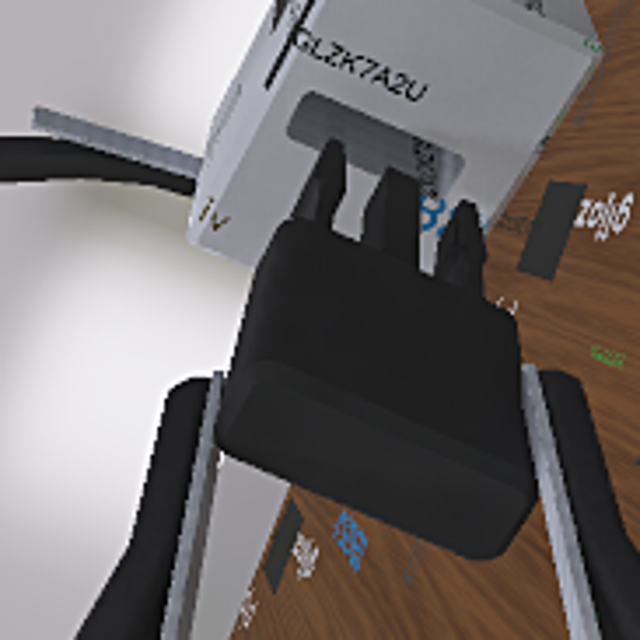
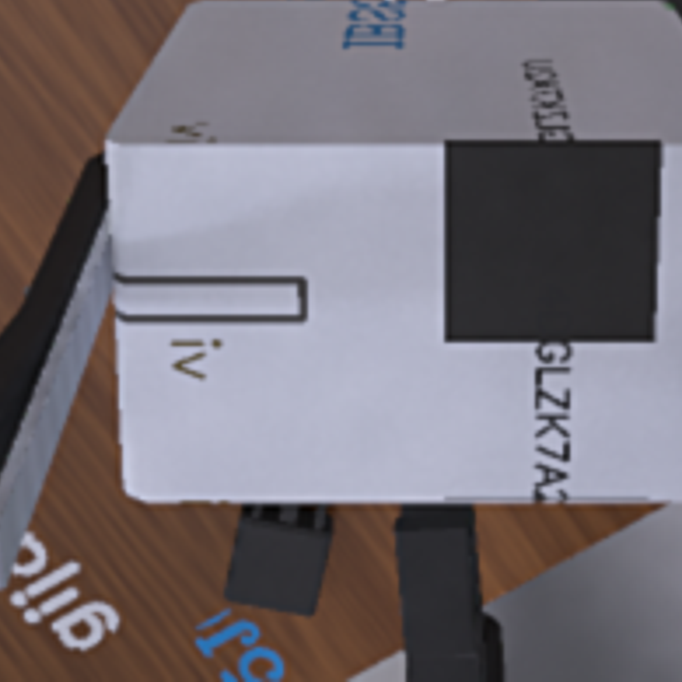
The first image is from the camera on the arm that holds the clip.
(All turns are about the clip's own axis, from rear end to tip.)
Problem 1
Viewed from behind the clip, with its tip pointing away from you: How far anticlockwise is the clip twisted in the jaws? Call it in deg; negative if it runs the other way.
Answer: -27.1
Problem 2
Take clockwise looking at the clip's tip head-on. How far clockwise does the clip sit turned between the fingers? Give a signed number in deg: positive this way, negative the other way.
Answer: -27.1
